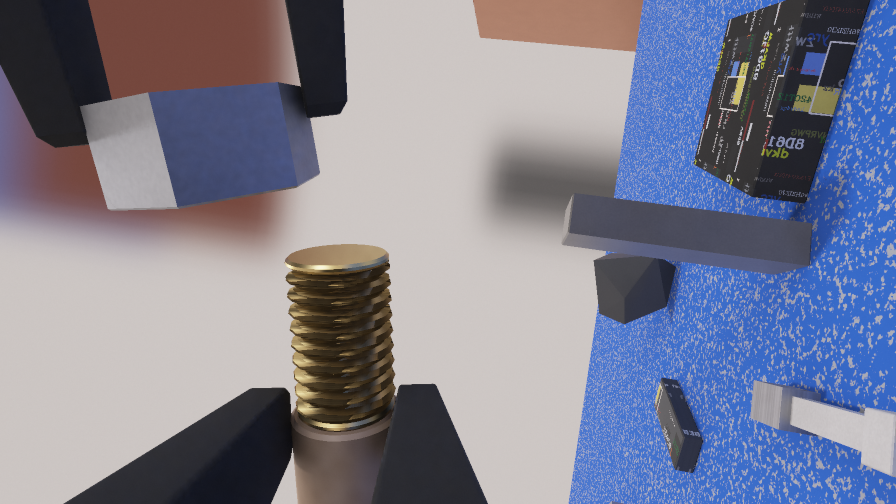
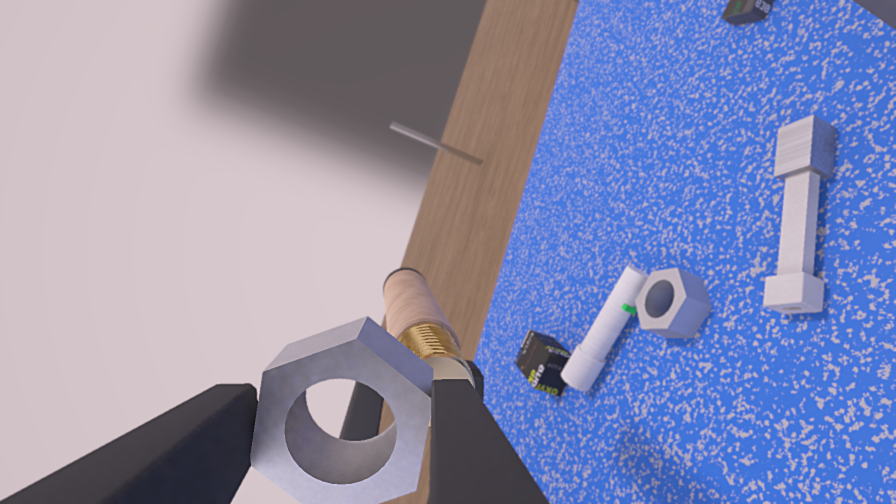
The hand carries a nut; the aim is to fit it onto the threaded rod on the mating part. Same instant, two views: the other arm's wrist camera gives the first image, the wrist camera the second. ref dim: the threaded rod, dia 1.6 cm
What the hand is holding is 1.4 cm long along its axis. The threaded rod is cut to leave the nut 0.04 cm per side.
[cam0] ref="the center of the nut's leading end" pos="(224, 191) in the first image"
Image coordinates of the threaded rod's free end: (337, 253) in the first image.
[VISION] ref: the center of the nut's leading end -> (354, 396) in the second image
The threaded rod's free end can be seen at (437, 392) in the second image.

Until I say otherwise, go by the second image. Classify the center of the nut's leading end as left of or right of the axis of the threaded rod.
Left
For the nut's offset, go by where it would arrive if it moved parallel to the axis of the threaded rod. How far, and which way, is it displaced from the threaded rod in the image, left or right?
15 mm left
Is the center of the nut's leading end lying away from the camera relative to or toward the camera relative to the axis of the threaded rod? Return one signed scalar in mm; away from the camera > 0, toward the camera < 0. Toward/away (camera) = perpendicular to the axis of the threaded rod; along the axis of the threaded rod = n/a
-5
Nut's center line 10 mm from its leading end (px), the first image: (208, 122)
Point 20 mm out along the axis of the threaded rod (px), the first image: (329, 116)
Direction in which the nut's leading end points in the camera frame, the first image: [0.12, 0.96, 0.26]
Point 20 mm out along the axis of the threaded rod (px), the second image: (452, 438)
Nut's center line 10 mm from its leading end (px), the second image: (344, 421)
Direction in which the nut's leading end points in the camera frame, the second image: [-0.03, -0.13, 0.99]
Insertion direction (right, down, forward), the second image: [-0.14, -0.11, 0.98]
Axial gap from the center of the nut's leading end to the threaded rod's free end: 10 mm
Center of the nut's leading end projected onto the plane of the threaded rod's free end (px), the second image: (356, 377)
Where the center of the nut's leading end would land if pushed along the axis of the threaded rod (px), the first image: (230, 254)
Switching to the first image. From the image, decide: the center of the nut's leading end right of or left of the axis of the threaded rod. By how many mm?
Left, 15 mm
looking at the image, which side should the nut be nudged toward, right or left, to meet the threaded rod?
right
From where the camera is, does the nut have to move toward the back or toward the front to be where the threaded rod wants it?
front
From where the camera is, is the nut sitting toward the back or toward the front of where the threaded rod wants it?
back
